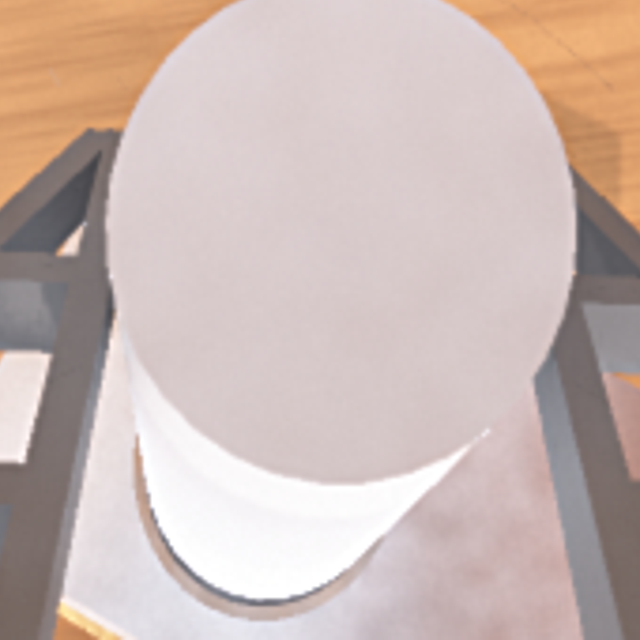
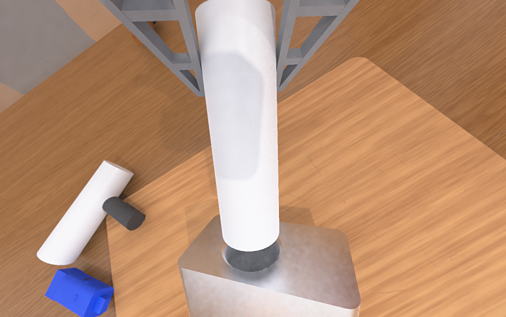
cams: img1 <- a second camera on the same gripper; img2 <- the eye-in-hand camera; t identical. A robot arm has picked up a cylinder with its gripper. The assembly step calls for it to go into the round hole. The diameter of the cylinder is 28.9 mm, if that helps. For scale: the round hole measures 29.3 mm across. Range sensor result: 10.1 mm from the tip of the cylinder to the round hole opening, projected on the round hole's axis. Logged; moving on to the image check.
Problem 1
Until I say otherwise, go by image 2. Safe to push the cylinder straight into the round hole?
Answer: Yes. It's lined up and straight, so push it straight in.
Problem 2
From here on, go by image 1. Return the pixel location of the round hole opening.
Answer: (270, 449)
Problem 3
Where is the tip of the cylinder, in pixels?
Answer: (274, 436)
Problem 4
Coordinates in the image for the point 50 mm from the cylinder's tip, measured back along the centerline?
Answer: (302, 345)
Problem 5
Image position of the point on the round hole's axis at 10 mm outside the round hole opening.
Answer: (274, 436)
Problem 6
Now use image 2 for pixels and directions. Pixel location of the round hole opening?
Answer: (251, 246)
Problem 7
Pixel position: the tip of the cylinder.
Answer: (250, 230)
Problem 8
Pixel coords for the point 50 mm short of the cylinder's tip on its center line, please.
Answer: (243, 133)
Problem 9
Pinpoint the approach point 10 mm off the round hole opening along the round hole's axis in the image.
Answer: (250, 230)
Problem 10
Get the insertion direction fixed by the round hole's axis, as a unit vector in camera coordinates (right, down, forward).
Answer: [0.06, 0.95, 0.30]
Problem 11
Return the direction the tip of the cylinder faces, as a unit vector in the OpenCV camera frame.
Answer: [0.06, 0.95, 0.30]
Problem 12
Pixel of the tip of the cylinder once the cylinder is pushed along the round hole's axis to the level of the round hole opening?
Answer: (251, 246)
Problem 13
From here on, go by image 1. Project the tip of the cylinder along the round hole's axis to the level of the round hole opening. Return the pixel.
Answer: (270, 449)
